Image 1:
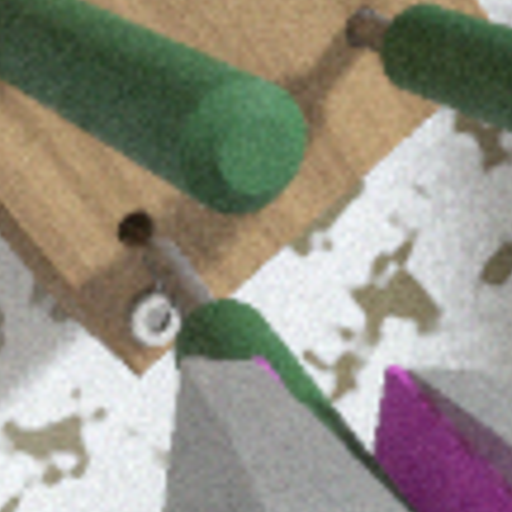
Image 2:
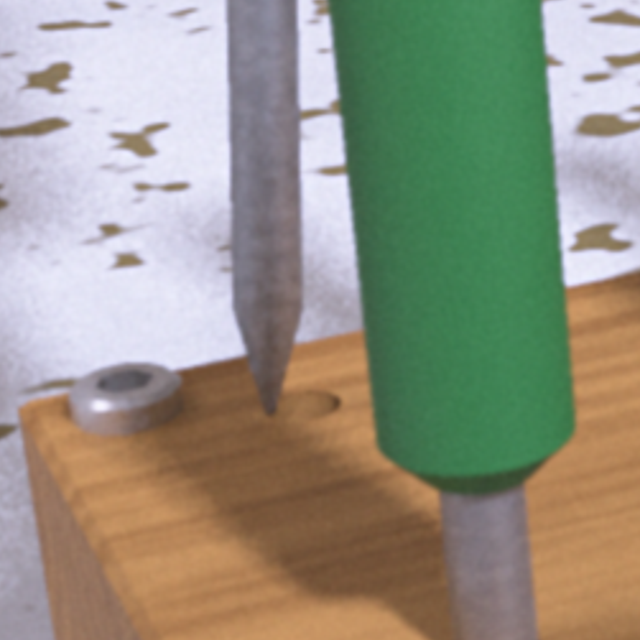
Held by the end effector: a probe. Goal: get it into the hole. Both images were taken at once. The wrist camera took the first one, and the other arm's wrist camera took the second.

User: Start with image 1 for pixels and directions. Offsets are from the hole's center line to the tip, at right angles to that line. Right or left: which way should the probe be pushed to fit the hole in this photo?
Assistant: It should be pushed to the left.

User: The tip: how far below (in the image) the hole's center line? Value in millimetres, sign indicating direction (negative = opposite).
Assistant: 1.4

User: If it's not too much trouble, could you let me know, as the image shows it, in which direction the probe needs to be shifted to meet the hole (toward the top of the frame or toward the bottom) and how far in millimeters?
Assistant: Toward the top of the frame, 1.4 mm
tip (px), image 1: [150, 240]
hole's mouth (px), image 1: [136, 229]
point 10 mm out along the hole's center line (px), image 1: [174, 256]
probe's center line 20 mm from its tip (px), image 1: [189, 298]
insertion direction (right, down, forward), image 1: [-0.35, -0.33, 0.88]
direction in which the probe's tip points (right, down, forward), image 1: [-0.14, -0.34, 0.93]
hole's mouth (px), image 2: [302, 406]
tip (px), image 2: [270, 413]
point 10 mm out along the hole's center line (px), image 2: [283, 244]
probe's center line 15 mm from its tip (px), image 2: [265, 153]
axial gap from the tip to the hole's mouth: 0.2 mm
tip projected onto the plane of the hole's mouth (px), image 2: [270, 416]
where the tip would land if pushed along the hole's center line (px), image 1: [149, 240]

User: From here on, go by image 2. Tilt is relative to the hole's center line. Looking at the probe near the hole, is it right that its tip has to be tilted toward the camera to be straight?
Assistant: No

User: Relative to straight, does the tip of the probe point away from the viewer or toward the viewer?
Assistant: toward
